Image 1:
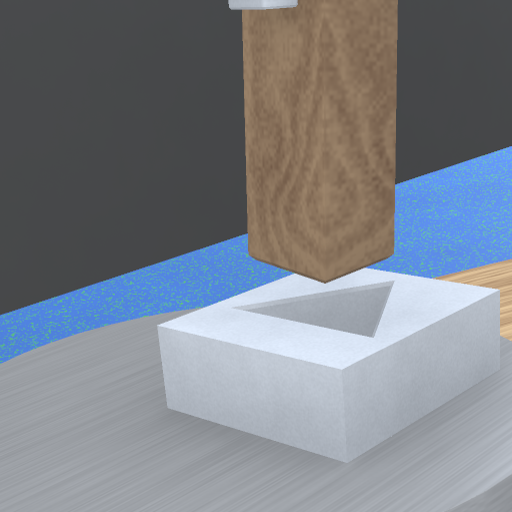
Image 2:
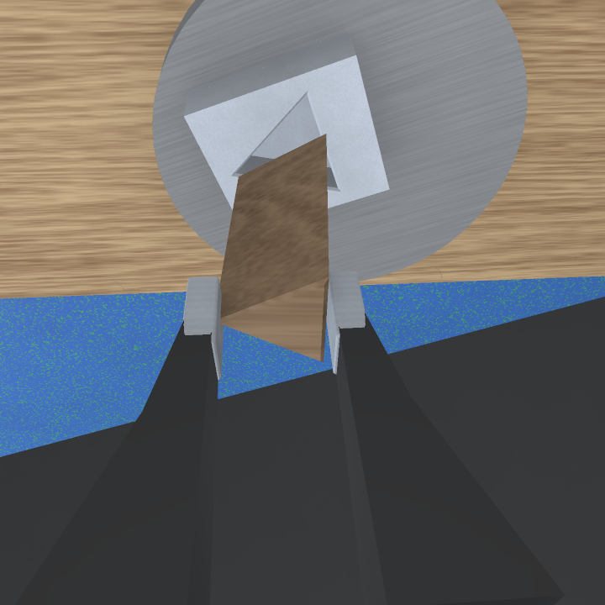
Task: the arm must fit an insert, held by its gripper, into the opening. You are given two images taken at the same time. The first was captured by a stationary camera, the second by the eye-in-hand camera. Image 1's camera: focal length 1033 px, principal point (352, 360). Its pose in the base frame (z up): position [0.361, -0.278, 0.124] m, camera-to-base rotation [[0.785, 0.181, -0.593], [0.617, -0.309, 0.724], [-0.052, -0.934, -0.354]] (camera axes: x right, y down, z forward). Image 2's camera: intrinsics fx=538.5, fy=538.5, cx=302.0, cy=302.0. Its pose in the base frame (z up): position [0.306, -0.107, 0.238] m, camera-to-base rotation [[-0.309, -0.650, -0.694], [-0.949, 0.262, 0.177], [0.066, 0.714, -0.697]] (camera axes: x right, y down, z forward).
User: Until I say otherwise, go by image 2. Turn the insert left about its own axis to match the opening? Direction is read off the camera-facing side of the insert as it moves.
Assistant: Yes
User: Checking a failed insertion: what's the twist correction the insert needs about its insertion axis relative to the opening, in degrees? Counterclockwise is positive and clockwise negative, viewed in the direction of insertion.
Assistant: 18°
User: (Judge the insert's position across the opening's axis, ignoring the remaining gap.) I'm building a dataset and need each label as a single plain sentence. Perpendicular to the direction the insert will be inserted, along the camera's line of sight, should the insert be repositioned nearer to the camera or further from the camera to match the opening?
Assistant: It should be repositioned nearer to the camera.
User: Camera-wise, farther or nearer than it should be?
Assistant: Farther
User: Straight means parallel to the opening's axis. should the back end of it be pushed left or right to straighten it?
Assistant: right
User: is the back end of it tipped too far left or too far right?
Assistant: left
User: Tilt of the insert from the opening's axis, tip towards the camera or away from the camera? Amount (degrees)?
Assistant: Towards, 1°
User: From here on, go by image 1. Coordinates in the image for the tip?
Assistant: (322, 266)
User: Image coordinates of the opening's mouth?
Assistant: (332, 307)
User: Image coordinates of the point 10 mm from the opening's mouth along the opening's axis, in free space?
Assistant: (330, 270)
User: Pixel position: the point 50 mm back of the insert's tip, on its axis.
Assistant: (321, 67)
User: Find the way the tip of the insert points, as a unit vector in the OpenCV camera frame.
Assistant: [0.00, 0.96, 0.28]
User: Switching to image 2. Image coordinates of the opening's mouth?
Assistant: (293, 155)
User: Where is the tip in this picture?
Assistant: (295, 176)
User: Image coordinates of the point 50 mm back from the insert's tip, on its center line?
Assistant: (291, 261)
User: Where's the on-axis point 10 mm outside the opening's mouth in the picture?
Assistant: (295, 168)
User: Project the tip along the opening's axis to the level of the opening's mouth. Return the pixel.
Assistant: (294, 162)
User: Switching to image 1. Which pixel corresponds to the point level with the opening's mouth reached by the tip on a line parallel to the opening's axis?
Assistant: (325, 304)
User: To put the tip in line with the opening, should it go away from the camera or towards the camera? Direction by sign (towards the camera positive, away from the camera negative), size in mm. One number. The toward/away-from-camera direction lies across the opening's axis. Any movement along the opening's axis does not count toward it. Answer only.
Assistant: 2.7
